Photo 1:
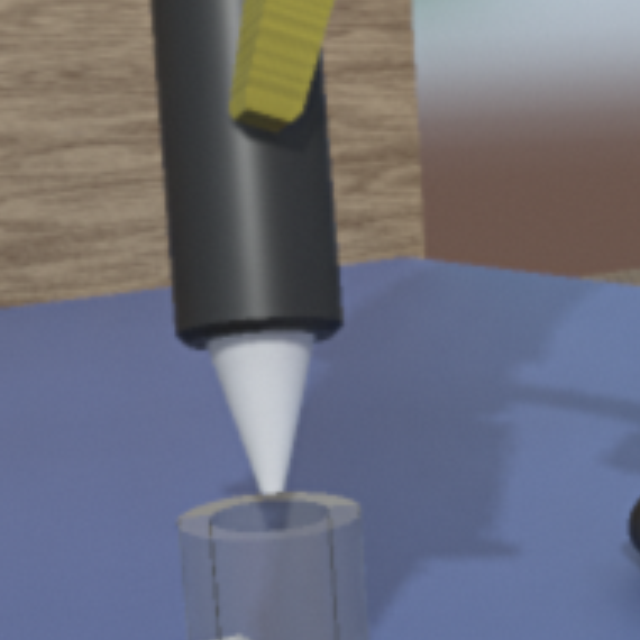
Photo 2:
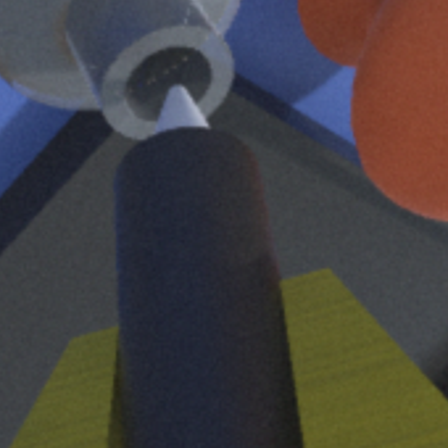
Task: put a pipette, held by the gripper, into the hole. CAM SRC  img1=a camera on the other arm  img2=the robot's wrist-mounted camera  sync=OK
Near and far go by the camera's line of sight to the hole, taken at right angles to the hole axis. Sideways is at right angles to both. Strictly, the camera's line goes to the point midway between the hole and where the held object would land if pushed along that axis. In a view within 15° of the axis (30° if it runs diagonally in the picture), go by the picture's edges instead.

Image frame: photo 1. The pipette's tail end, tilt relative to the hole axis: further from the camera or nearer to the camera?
Further
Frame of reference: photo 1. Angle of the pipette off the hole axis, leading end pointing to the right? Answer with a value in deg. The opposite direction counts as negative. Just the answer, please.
0
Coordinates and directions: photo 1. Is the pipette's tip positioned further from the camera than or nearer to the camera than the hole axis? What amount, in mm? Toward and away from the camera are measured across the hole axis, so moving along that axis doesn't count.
0 mm
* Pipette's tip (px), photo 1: [272, 493]
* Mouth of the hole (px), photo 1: [269, 515]
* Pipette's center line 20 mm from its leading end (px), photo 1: [257, 296]
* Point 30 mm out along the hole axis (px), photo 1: [247, 216]
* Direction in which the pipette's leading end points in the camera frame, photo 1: [0.08, 1.00, -0.04]
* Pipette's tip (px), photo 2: [177, 92]
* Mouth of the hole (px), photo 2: [168, 84]
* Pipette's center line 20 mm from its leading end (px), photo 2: [190, 203]
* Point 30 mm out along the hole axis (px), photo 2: [264, 246]
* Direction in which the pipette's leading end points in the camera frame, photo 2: [-0.12, -0.60, 0.79]
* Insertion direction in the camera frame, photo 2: [-0.40, -0.57, 0.72]
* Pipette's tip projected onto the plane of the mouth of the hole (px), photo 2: [170, 81]
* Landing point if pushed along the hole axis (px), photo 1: [274, 515]
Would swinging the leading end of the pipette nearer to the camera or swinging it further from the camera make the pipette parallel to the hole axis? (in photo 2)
Nearer
